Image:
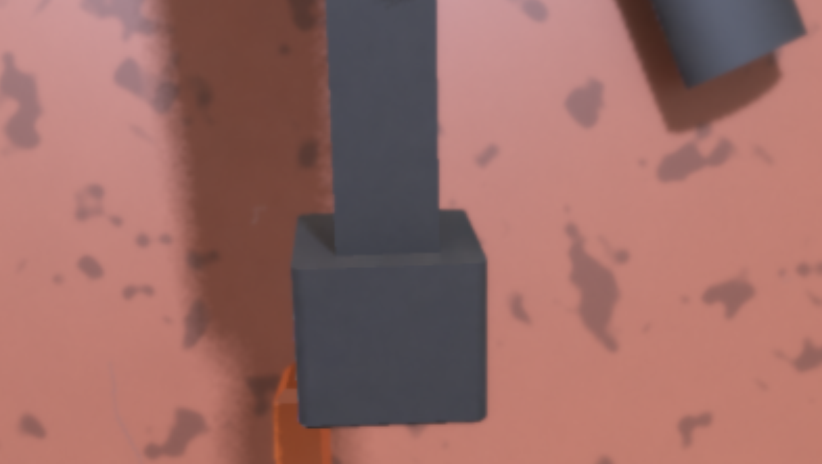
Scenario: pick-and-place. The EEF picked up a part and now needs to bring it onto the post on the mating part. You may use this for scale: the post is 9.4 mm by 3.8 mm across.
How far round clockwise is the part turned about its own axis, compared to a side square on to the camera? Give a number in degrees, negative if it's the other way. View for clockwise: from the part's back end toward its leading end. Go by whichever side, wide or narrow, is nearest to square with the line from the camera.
-1.5

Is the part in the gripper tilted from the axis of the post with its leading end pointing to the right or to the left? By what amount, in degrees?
0.0 deg

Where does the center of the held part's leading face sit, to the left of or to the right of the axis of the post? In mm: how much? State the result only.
7 mm right

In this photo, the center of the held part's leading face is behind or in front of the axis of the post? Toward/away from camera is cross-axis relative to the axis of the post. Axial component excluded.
In front

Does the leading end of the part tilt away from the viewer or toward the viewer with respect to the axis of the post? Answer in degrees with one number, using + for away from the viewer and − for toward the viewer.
1.1

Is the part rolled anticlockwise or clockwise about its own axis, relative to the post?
Anticlockwise

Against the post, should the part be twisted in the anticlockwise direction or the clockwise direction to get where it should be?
clockwise
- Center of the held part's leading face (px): (389, 384)
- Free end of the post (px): (300, 375)
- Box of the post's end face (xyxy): [284, 362, 315, 389]
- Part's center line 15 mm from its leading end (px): (383, 194)
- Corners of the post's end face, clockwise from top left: (293, 362), (315, 362), (308, 388), (284, 389)
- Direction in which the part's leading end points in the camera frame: [0.03, 0.94, 0.34]
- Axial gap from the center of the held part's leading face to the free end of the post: 1 mm
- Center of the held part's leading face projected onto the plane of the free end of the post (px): (389, 395)
